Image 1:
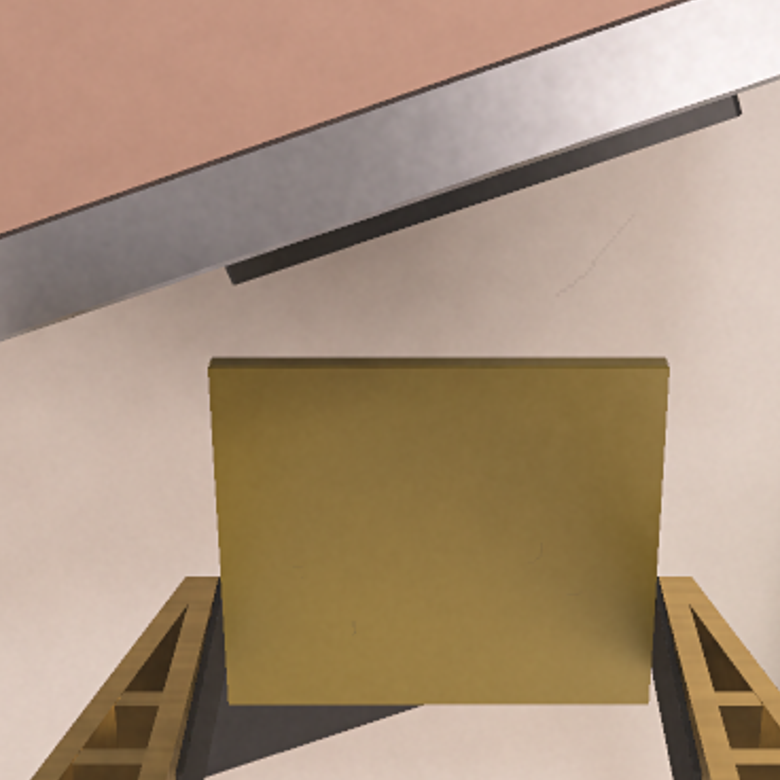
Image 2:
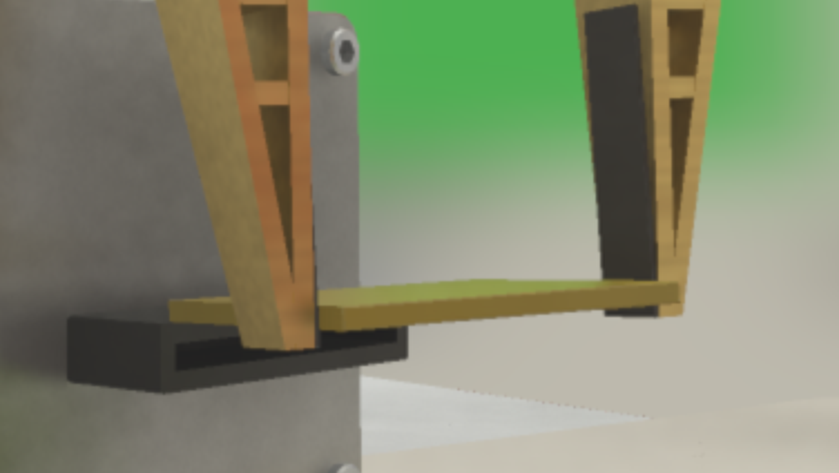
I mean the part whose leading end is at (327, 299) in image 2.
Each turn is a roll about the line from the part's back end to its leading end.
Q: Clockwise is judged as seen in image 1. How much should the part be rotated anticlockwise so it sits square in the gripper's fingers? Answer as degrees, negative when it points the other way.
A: 0
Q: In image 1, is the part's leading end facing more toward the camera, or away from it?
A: Toward
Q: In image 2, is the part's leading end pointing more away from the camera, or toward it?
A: Away
